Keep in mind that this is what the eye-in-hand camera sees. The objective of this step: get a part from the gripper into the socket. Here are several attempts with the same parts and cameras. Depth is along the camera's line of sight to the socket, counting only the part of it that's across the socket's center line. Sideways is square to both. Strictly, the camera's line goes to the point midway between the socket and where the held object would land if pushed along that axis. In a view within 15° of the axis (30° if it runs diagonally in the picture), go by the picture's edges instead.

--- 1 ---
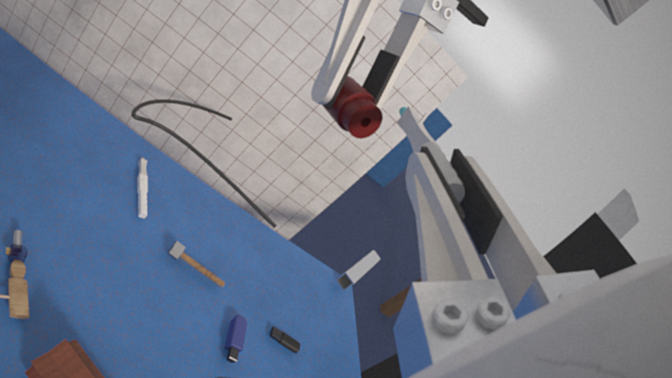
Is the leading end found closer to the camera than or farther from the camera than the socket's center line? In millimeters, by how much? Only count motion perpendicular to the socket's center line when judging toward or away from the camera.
farther, 8.4 mm
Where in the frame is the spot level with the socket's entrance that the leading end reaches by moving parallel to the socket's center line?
(401,108)

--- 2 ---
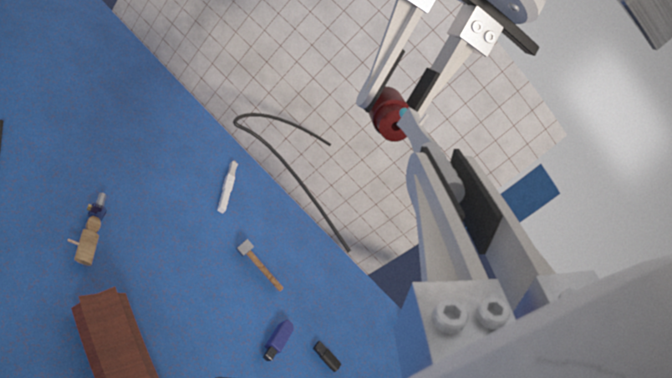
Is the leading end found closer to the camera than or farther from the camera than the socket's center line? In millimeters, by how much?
closer, 7.8 mm
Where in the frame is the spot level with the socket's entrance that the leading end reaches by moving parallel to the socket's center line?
(399,104)

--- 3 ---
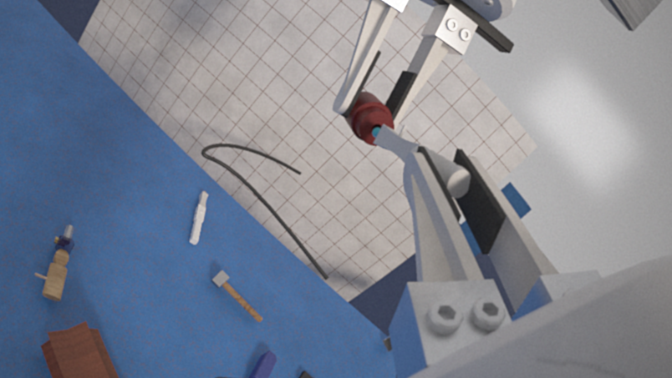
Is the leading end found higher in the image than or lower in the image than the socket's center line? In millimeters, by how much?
higher, 0.1 mm
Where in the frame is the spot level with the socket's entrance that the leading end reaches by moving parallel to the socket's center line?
(373,128)
